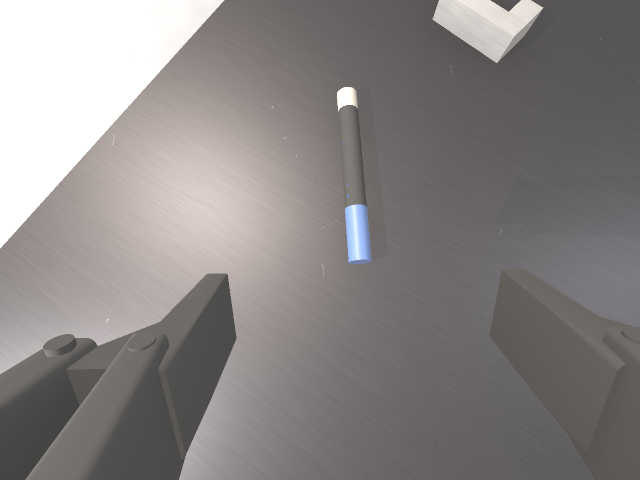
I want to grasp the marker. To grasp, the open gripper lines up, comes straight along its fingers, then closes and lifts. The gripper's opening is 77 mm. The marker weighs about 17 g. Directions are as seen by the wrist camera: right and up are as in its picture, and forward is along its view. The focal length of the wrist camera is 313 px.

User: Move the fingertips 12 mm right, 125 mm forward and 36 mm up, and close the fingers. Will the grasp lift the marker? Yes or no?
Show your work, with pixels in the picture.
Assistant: Open fingertips: [299, 217] and [410, 215]
Their height above the table: 20 mm
Way in: clear.
The fingers overlap it by 3 mm from their tips.
They meet a corner or a slope.
That's too steep for friction to hold.
Answer: No

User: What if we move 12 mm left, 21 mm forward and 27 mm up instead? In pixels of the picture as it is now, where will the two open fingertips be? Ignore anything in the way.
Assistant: [214, 221] and [428, 217]

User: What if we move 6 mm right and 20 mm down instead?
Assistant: [253, 375] and [517, 372]

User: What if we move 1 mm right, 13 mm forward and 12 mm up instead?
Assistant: [244, 264] and [475, 260]

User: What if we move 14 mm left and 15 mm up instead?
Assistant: [186, 256] and [448, 251]

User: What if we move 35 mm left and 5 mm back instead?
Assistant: [102, 311] and [377, 307]

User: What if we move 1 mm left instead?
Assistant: [229, 307] and [492, 304]

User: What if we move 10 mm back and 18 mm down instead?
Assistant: [221, 385] and [516, 382]

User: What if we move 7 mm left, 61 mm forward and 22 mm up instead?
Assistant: [253, 236] and [411, 234]
